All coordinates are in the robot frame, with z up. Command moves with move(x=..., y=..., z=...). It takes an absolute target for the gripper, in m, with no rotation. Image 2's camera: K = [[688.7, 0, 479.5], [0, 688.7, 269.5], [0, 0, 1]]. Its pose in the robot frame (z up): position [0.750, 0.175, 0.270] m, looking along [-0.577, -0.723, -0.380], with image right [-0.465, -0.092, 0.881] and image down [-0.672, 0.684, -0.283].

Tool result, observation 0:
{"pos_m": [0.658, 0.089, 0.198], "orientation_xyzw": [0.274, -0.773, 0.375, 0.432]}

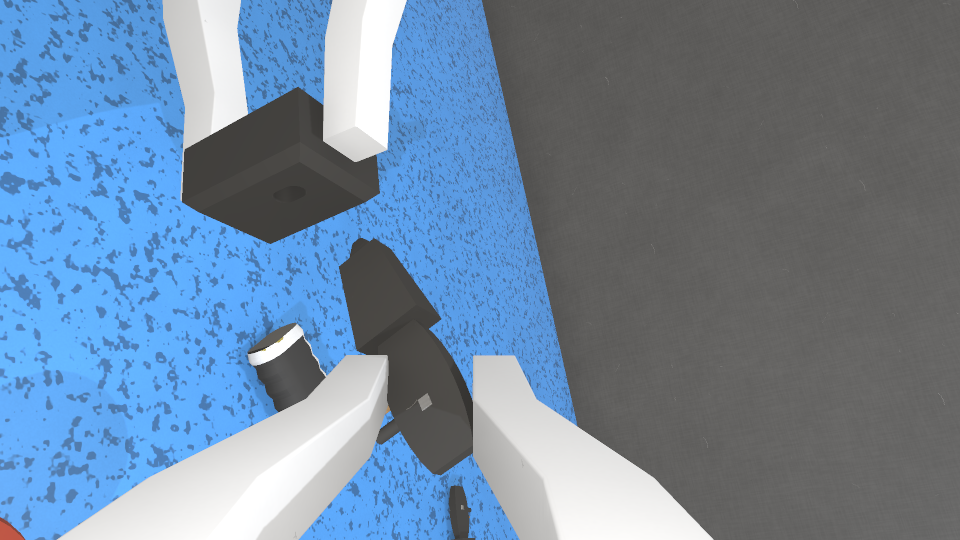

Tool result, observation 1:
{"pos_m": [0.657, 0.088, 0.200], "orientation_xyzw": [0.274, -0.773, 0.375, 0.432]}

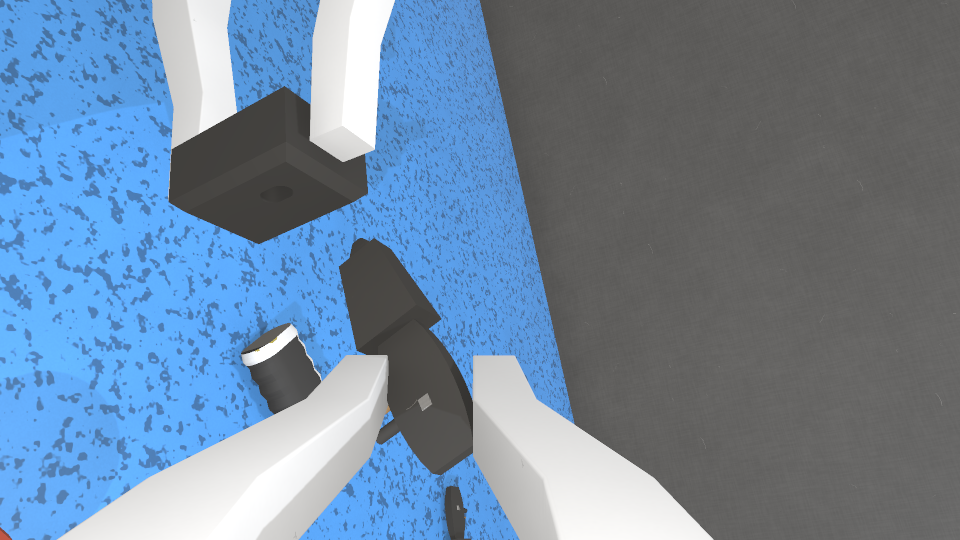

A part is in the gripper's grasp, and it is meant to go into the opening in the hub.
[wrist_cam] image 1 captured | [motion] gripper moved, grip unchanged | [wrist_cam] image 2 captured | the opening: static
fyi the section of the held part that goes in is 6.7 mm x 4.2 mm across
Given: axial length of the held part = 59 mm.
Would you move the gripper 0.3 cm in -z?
move(x=0.657, y=0.088, z=0.197)

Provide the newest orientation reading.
[0.274, -0.773, 0.375, 0.432]
